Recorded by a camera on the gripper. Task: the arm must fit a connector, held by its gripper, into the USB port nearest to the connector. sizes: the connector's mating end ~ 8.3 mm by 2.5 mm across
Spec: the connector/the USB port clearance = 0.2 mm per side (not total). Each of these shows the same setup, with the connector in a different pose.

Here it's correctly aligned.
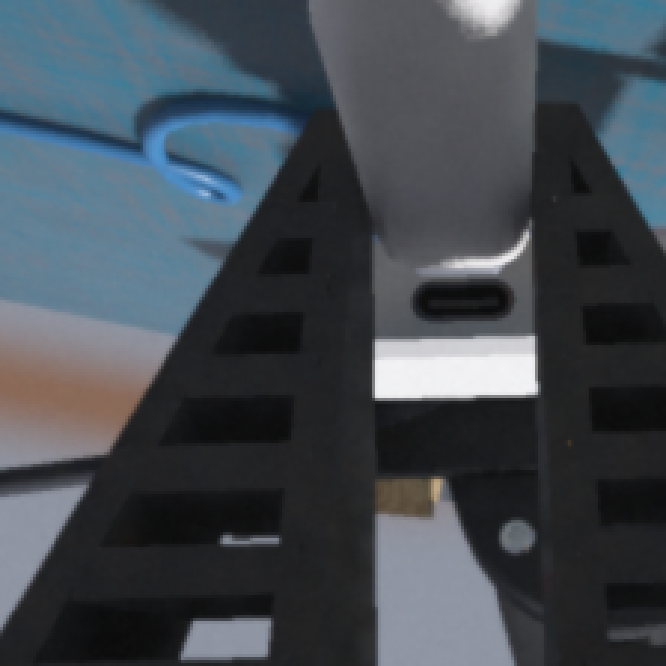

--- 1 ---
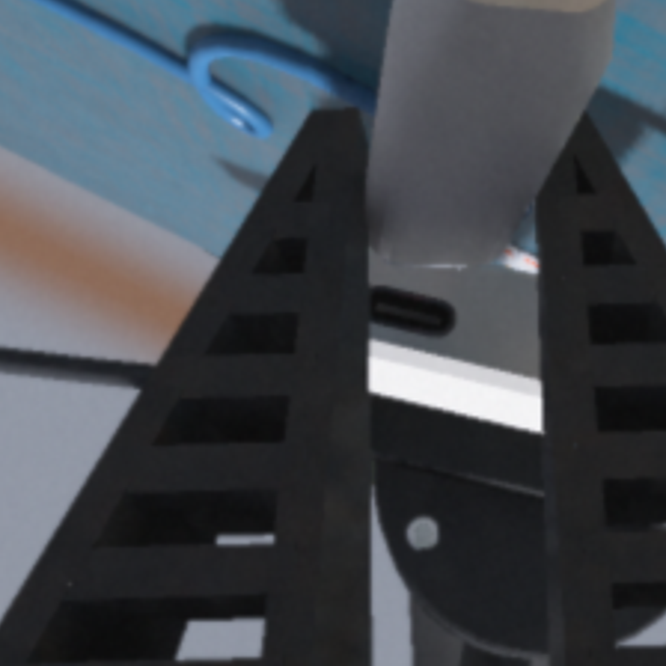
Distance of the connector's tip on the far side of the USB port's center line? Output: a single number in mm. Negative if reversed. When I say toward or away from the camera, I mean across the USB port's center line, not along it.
0.2
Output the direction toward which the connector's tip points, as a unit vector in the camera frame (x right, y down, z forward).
[-0.19, 0.32, 0.93]

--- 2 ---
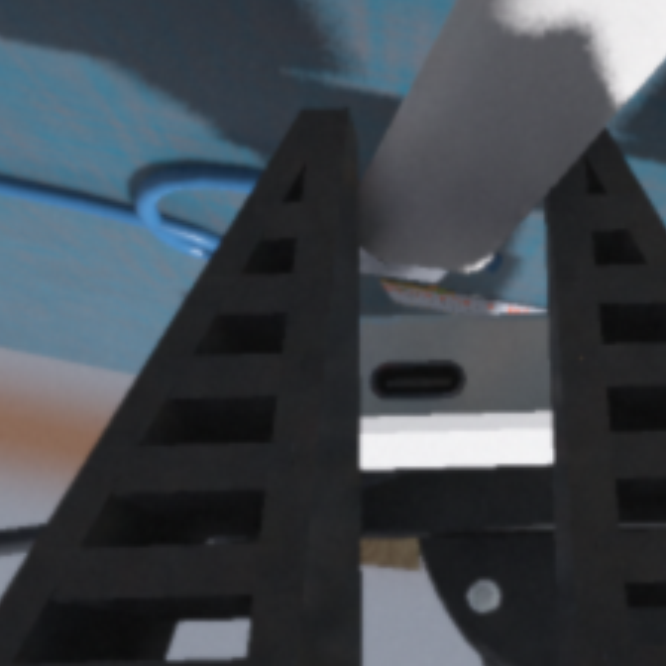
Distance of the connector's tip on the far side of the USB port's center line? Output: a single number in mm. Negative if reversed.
3.3
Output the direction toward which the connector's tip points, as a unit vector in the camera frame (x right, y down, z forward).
[-0.37, 0.40, 0.84]

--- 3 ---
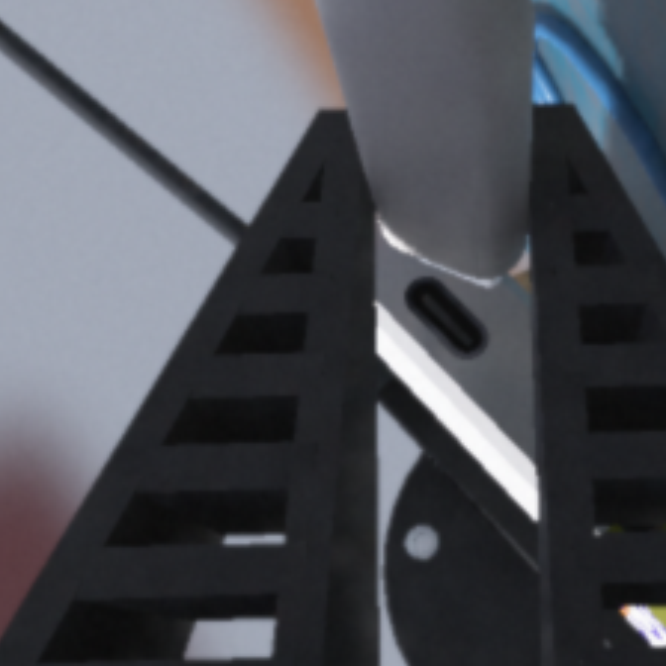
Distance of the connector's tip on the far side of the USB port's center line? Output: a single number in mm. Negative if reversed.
1.4
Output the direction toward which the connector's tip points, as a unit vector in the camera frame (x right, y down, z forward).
[0.00, 0.38, 0.93]

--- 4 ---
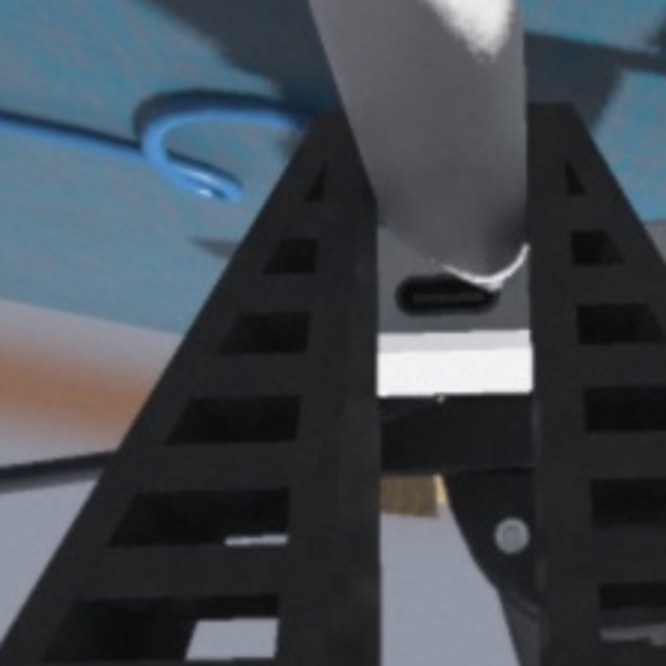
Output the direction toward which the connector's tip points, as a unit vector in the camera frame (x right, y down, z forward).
[0.02, 0.38, 0.93]

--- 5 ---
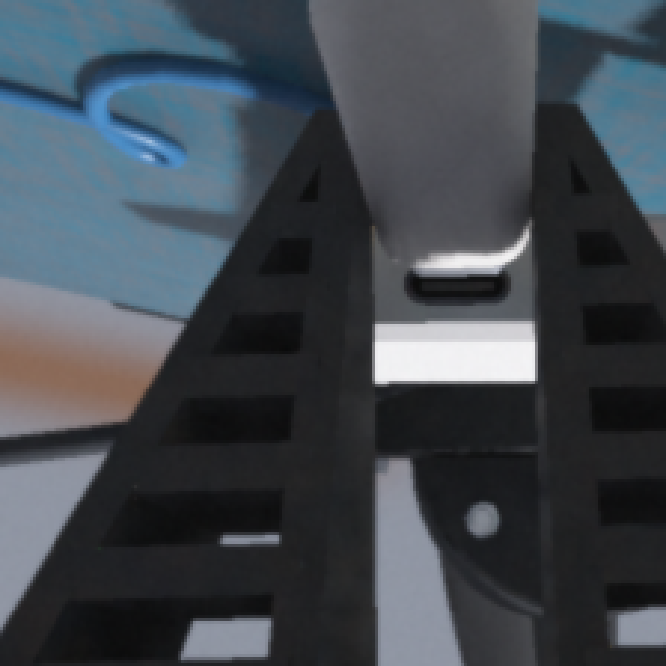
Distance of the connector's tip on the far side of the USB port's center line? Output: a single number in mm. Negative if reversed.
-0.1
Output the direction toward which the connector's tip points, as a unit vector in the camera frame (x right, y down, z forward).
[0.00, 0.38, 0.93]

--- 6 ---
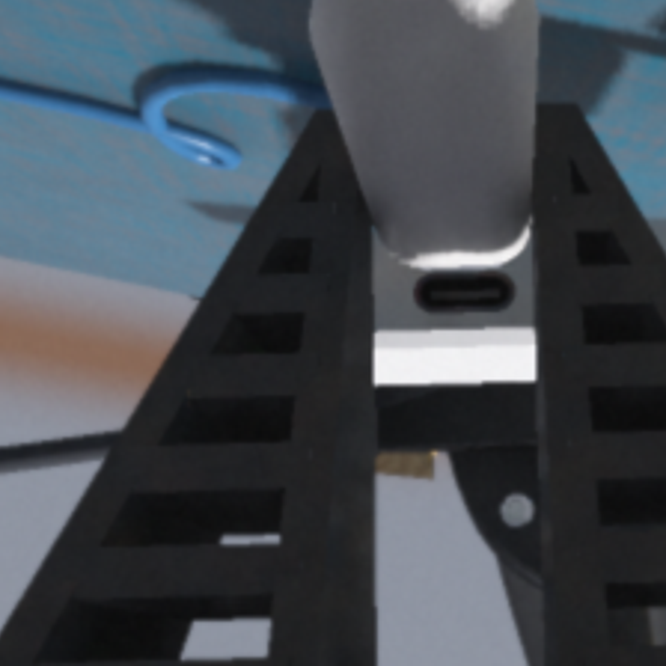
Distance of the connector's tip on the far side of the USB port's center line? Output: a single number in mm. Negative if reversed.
0.0
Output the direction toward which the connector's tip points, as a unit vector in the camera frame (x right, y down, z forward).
[0.00, 0.33, 0.94]

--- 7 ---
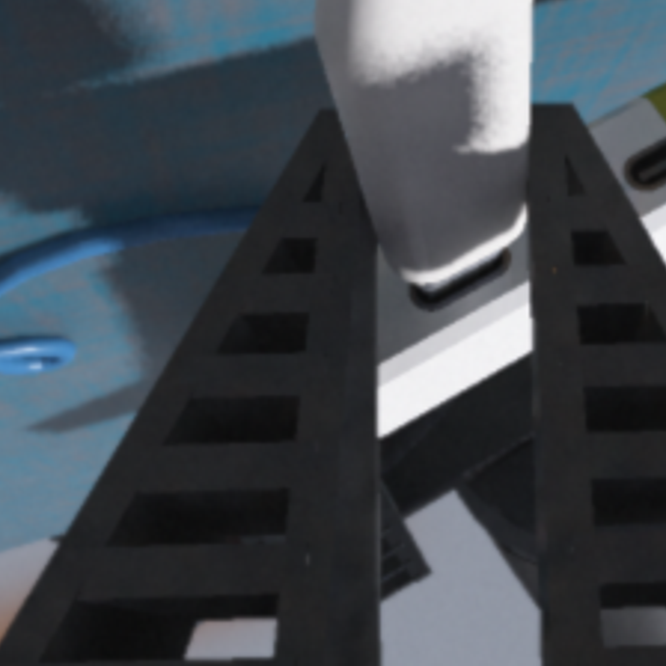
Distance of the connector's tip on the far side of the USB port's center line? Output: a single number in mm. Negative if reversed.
0.0
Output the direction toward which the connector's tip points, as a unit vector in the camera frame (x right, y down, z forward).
[0.00, 0.38, 0.93]
